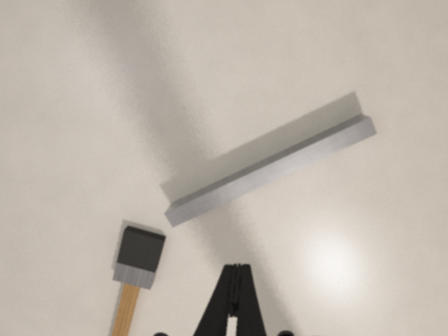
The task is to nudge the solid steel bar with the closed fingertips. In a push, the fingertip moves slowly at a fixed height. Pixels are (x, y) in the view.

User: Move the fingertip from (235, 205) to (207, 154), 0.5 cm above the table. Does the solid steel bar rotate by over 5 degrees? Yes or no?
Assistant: Yes
